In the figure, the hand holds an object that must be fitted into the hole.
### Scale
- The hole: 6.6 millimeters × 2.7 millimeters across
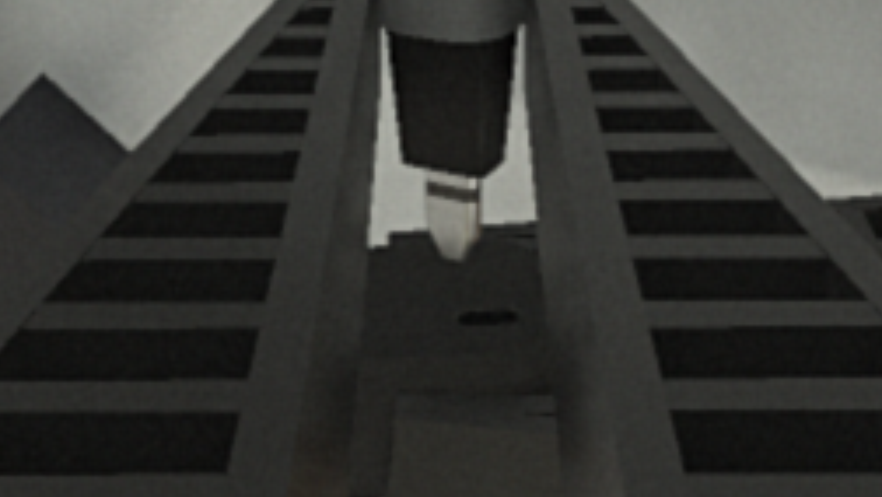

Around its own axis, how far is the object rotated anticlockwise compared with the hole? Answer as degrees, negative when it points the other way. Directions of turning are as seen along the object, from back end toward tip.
-27

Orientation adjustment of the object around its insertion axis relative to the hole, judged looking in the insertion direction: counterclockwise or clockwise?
counterclockwise

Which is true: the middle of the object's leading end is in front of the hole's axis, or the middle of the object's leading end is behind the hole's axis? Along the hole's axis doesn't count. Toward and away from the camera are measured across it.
Behind

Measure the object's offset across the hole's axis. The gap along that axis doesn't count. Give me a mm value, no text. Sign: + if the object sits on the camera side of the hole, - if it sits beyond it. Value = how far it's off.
-1.0

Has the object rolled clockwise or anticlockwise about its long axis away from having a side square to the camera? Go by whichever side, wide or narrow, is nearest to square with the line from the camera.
Clockwise

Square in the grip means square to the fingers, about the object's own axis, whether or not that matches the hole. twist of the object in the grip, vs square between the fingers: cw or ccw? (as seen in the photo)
cw

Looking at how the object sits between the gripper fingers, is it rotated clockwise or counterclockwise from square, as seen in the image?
Clockwise

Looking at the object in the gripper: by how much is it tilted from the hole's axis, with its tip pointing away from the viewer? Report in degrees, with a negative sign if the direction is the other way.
-7

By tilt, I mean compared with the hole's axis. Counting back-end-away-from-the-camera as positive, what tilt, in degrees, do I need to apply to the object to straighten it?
-7 degrees
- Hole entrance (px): (487, 315)
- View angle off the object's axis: 64 degrees
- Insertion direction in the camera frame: [0.07, 0.94, 0.34]
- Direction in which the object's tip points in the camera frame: [0.01, 0.97, 0.23]
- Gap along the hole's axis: 7.0 mm
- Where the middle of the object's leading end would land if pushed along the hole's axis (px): (458, 312)
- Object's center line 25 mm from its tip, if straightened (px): (437, 45)
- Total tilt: 8 degrees
